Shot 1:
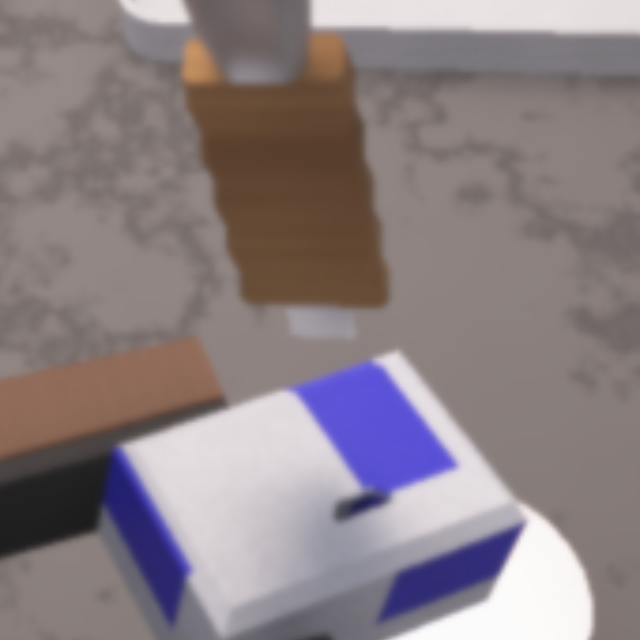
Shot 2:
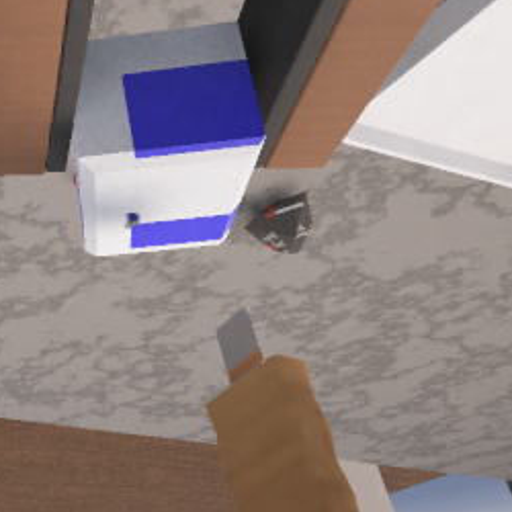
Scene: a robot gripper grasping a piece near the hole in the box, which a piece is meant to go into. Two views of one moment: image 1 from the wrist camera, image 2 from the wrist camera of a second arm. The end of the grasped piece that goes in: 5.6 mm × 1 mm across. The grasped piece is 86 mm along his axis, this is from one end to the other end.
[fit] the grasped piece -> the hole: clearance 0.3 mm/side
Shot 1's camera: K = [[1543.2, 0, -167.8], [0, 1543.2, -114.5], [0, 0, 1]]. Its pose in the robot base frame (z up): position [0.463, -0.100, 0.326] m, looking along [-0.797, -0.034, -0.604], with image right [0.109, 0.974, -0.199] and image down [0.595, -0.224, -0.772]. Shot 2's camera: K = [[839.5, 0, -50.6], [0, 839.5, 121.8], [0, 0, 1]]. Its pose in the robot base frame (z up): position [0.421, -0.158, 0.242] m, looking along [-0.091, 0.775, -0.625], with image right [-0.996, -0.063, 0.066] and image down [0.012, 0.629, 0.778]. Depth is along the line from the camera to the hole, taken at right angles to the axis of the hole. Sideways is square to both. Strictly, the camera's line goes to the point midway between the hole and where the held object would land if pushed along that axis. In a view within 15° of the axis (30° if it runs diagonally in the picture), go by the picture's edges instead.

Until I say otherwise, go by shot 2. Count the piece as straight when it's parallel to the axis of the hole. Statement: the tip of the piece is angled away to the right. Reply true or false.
false

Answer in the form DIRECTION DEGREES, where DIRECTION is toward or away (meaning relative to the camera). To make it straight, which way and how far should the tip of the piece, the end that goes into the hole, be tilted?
toward 19

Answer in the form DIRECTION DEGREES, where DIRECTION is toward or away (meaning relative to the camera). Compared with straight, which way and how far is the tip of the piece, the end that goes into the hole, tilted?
away 19

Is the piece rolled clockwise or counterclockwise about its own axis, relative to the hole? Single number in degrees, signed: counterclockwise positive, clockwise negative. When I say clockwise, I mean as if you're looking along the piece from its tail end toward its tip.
-35

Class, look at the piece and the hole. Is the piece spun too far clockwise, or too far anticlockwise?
clockwise

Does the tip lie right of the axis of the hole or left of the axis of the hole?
right

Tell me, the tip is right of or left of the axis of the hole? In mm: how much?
9.5 mm right
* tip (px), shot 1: (324, 332)
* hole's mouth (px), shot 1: (361, 502)
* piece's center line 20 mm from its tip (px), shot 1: (296, 206)
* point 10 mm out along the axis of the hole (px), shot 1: (385, 438)
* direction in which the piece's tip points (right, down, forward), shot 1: [0.32, 0.70, 0.64]
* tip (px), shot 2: (233, 319)
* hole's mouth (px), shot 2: (132, 221)
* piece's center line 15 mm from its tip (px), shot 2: (272, 444)
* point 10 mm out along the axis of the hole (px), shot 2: (145, 300)
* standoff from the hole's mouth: 13.2 mm
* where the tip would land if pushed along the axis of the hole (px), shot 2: (211, 212)
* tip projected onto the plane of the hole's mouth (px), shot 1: (298, 418)

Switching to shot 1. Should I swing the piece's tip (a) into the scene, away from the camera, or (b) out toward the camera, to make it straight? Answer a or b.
b

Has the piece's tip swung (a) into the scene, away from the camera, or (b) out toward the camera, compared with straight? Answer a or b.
a
